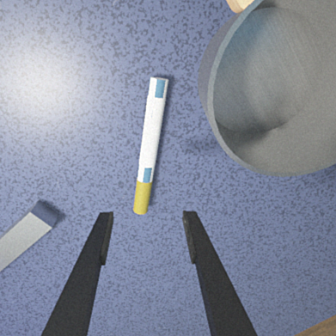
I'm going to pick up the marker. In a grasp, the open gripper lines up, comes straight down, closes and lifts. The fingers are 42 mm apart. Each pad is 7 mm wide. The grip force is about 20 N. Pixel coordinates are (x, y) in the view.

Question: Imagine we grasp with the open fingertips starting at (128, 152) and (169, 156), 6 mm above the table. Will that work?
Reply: Yes.
